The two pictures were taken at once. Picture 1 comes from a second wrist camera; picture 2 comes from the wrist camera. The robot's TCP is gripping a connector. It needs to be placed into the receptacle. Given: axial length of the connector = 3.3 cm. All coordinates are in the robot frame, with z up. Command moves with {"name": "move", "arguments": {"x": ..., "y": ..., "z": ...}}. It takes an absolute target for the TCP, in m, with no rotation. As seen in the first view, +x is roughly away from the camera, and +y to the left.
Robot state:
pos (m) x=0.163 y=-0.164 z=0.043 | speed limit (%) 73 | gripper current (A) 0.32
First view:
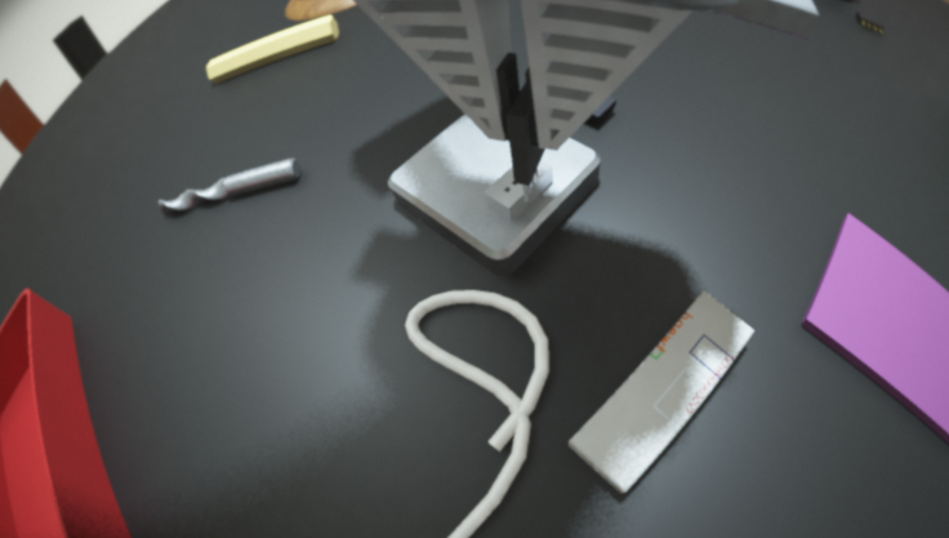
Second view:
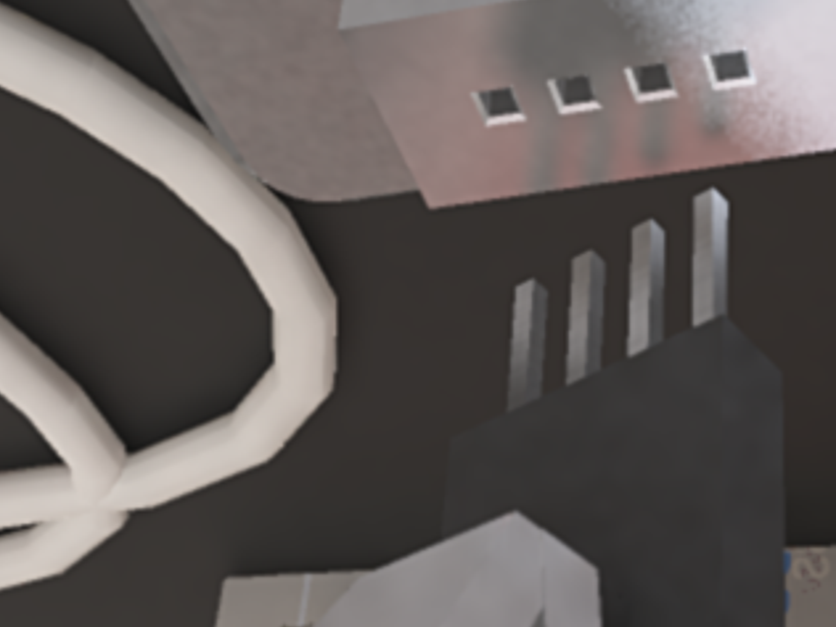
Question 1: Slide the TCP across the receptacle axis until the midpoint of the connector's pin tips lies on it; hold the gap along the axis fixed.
{"name": "move", "arguments": {"x": 0.169, "y": -0.160, "z": 0.043}}

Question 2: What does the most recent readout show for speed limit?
73%

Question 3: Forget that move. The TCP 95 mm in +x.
{"name": "move", "arguments": {"x": 0.258, "y": -0.164, "z": 0.043}}
